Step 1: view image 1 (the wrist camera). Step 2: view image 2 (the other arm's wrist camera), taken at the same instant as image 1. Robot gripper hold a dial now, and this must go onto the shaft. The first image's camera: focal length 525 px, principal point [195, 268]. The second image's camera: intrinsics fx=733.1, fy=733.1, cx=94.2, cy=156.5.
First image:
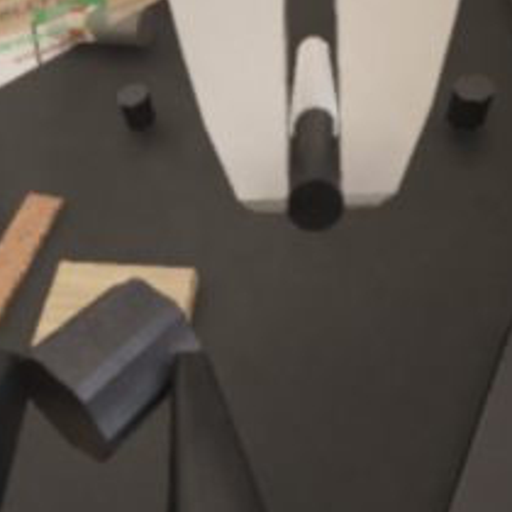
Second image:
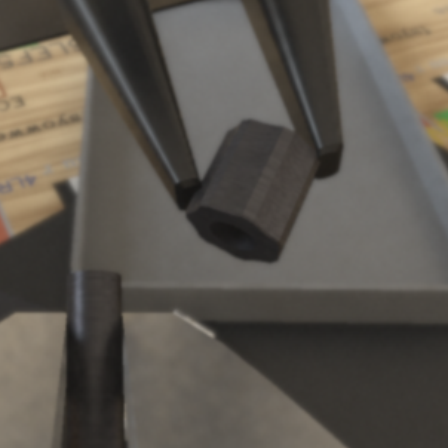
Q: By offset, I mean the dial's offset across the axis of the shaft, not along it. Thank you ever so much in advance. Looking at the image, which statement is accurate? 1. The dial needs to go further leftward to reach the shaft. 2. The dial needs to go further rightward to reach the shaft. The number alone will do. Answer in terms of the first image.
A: 2

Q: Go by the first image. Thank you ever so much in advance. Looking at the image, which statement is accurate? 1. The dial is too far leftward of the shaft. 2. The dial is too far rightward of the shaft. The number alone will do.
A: 1

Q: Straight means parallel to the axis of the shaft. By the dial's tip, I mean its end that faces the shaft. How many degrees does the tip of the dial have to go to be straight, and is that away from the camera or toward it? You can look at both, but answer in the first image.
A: 13.8°, away from the camera

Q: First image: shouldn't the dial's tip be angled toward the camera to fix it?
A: no

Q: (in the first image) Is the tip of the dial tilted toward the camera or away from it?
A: toward

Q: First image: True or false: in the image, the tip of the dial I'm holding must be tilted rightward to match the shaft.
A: False

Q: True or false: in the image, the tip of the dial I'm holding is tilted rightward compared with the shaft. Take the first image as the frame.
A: True

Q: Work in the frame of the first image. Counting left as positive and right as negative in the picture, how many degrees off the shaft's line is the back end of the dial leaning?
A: 25.6°

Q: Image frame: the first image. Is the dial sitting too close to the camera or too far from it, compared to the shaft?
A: Too far

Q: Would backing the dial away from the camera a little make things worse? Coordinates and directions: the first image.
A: Yes
